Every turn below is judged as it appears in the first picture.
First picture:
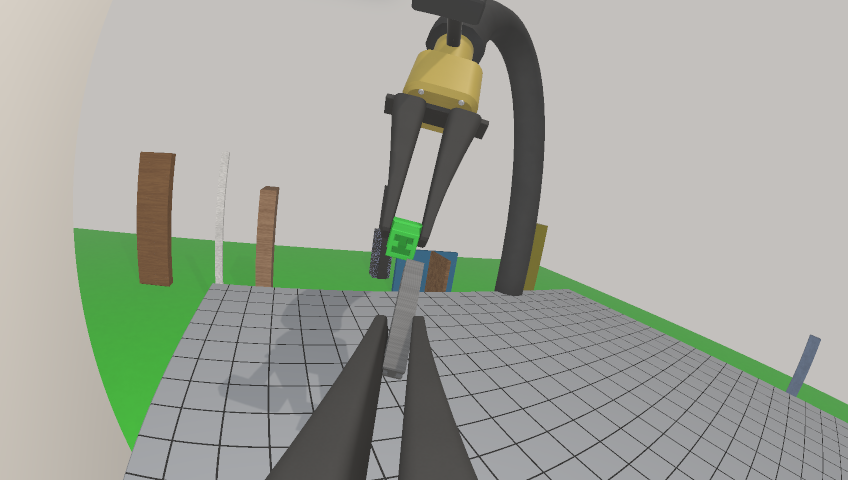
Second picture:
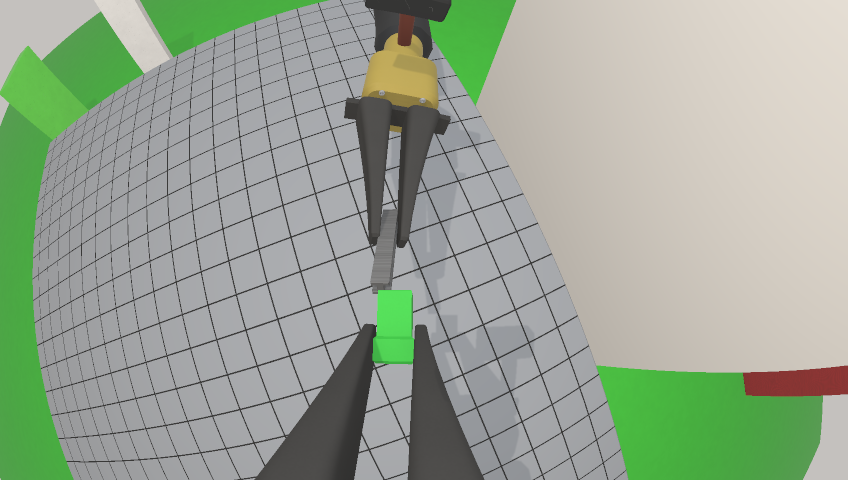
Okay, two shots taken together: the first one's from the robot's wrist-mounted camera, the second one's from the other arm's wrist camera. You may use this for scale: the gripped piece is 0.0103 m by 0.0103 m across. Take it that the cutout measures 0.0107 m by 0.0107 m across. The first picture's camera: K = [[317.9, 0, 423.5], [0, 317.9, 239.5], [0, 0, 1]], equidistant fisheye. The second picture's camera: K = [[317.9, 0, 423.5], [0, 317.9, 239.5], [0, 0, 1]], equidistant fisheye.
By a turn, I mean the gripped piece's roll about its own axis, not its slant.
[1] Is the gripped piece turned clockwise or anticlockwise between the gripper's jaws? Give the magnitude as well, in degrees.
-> 15 degrees clockwise
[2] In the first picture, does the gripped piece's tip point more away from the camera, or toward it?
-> away
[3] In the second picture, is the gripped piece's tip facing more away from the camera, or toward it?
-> toward
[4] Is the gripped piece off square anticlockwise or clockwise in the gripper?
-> clockwise
